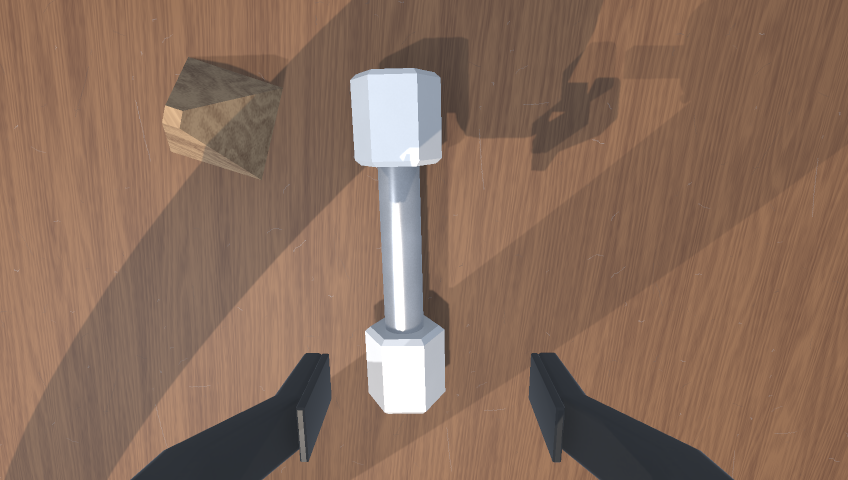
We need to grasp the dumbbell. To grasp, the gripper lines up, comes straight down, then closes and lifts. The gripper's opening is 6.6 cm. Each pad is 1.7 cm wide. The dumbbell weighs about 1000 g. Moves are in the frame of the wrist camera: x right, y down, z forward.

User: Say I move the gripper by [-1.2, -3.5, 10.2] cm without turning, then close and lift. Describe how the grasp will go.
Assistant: The fingers miss it, and close on air.
